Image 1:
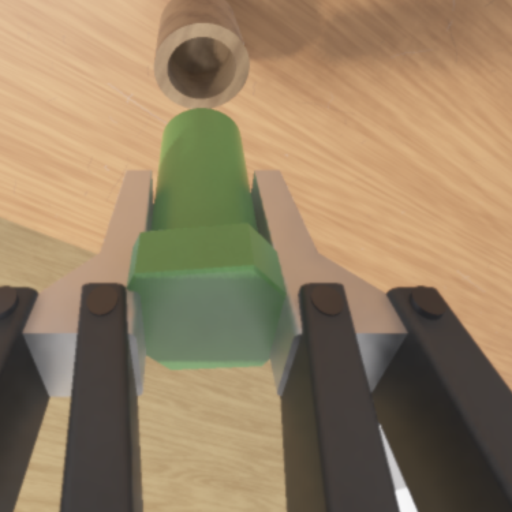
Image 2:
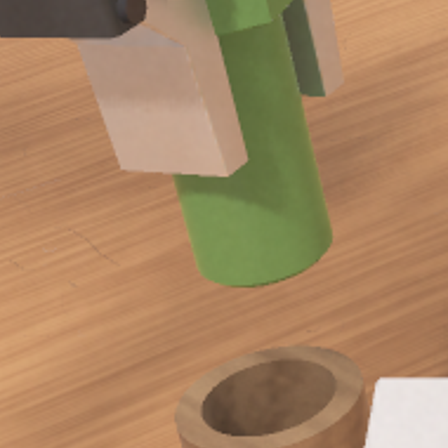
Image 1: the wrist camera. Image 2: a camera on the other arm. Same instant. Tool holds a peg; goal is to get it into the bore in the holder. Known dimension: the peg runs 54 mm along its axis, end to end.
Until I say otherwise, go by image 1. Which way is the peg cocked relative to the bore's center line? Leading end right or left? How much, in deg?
2° right

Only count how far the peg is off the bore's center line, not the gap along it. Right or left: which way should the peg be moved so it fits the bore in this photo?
right

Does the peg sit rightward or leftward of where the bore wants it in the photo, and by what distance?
Leftward, 2.0 mm

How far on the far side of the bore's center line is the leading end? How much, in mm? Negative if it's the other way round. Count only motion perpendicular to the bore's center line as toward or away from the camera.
7.5
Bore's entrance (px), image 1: [201, 69]
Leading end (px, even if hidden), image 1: [201, 138]
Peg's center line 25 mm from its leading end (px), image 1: [202, 202]
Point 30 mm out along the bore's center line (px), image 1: [206, 116]
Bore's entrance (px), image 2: [268, 396]
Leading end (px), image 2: [266, 254]
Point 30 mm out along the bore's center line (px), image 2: [233, 248]
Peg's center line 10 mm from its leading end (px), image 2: [253, 202]
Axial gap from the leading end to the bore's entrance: 30.2 mm
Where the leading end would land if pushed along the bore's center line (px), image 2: [301, 406]
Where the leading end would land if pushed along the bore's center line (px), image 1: [197, 88]
